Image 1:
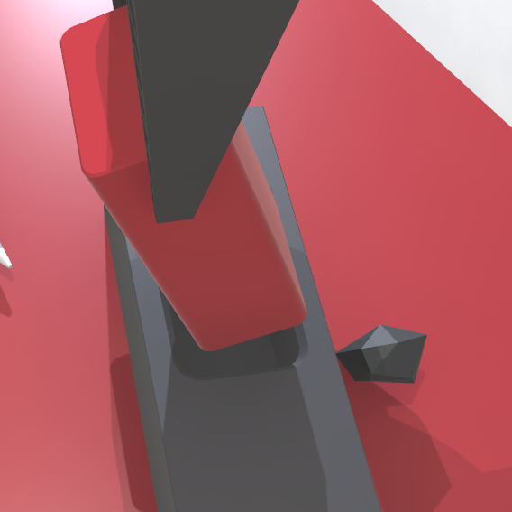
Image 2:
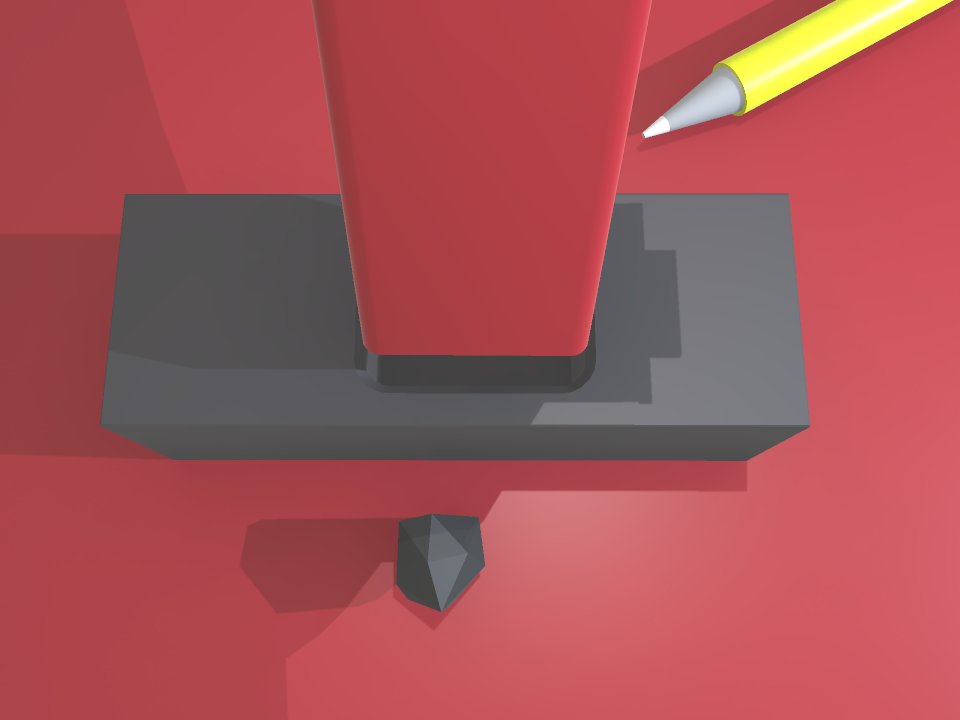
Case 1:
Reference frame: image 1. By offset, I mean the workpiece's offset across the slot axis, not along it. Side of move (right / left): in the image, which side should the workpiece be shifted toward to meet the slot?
Left

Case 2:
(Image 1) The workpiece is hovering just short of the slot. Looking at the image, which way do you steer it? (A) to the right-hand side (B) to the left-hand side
B

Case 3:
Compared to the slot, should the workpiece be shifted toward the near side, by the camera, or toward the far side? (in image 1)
Toward the near side, 1 mm.

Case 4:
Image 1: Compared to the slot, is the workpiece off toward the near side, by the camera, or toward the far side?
Toward the far side, 1 mm.

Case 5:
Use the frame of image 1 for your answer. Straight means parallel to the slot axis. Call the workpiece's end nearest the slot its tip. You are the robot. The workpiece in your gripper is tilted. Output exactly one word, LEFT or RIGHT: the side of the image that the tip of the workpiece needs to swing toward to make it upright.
LEFT

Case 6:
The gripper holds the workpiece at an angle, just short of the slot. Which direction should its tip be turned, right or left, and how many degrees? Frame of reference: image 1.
Left, 19 degrees

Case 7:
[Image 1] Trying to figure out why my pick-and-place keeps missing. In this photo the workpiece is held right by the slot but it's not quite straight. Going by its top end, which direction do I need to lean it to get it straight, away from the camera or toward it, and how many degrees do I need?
Away from the camera, 7°

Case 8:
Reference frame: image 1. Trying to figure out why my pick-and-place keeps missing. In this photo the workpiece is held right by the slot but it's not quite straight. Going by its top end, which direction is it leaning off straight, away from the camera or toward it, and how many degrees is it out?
Toward the camera, 7°

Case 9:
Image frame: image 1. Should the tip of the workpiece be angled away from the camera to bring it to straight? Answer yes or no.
no
